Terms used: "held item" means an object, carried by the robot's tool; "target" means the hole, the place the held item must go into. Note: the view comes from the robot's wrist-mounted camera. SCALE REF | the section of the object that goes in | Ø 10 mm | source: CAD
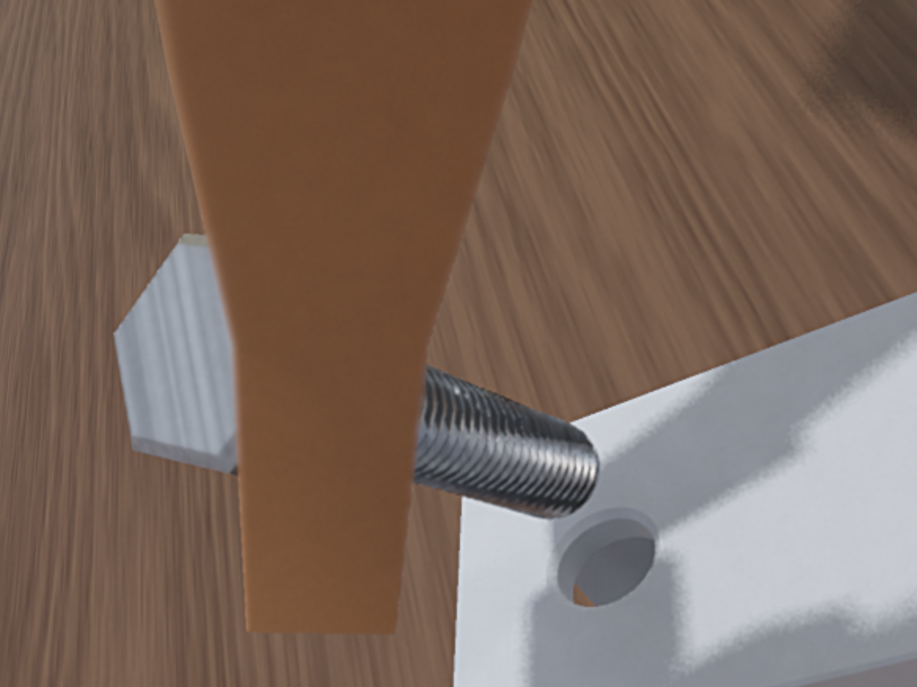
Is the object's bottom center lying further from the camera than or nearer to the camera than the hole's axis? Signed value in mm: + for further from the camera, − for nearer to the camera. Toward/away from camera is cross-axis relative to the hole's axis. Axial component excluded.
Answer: 5
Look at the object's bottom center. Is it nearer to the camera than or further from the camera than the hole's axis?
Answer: Further
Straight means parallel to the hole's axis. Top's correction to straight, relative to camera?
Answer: 25° away from the camera.
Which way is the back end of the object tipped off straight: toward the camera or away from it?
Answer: The back end is tipped toward the camera.
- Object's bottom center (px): (554, 471)
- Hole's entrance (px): (601, 557)
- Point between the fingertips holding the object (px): (321, 430)
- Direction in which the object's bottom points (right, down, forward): [0.62, 0.10, 0.78]
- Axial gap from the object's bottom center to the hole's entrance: 8 mm
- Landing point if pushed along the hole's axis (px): (594, 519)
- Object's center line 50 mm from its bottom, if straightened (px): (251, 106)
